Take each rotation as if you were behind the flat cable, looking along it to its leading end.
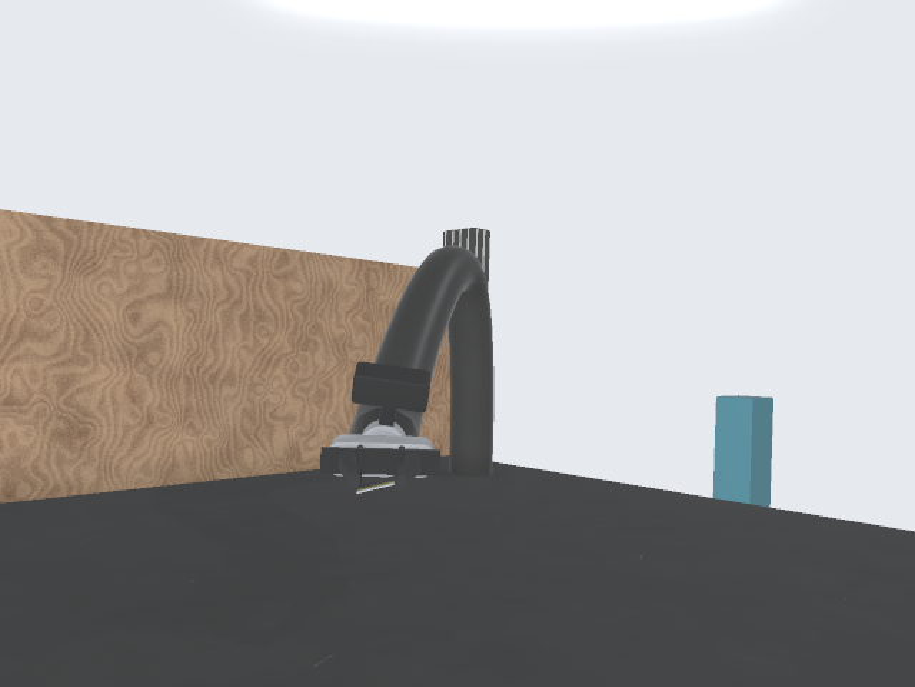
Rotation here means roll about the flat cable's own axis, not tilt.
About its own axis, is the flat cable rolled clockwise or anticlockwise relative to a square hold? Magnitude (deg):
15 degrees clockwise
